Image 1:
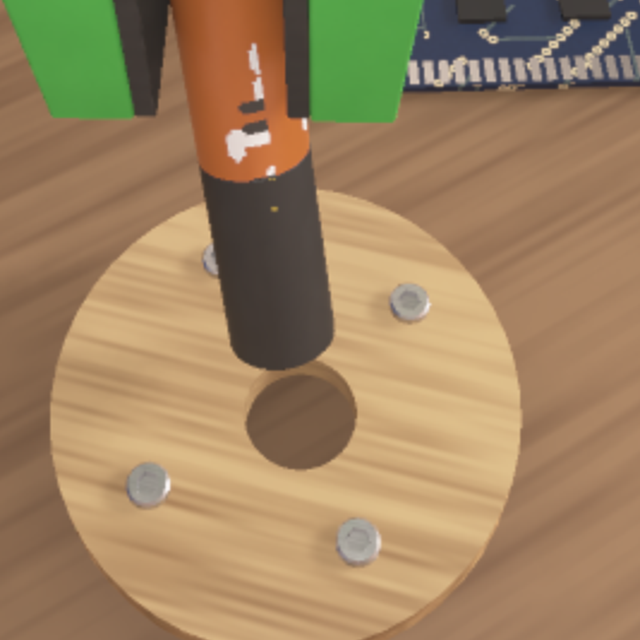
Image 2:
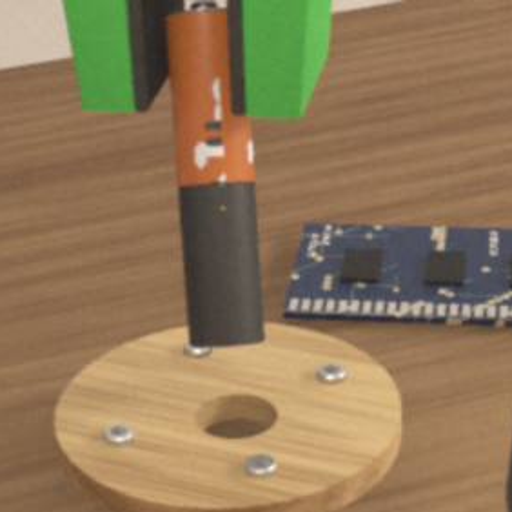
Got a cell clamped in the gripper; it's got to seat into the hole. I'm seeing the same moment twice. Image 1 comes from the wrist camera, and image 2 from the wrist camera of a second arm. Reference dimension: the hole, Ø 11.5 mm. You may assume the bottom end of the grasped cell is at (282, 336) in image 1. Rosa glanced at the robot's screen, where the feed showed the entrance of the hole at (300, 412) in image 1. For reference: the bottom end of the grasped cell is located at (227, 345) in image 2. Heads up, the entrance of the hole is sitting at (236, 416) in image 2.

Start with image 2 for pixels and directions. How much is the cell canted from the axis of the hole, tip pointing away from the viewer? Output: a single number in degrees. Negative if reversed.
-26

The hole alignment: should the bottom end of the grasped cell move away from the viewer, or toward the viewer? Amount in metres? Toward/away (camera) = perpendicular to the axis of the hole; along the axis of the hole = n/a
toward, 0.0043 m

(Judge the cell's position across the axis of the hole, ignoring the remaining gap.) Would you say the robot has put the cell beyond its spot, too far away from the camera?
Yes

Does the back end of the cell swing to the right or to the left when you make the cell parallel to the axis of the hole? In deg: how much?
right, 1°
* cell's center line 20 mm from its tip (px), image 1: (255, 164)
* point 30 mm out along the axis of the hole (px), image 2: (226, 217)
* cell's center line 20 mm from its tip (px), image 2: (216, 196)
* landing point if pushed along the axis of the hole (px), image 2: (230, 399)
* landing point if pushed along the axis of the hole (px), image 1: (284, 373)

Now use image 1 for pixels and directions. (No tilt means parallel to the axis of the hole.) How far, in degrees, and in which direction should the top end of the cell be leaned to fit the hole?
5° to the right
